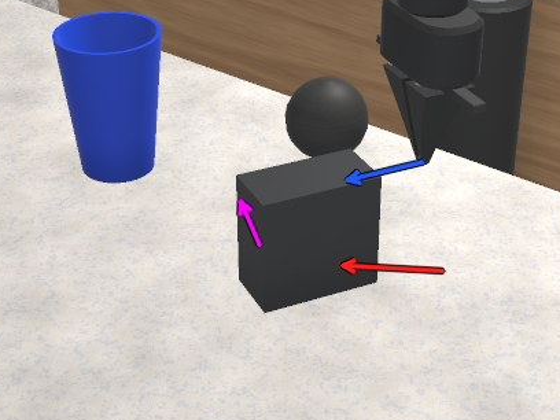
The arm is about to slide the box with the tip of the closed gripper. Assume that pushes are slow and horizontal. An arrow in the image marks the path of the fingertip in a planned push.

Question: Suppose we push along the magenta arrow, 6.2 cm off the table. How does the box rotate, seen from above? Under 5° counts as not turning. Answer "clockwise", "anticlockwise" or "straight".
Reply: clockwise
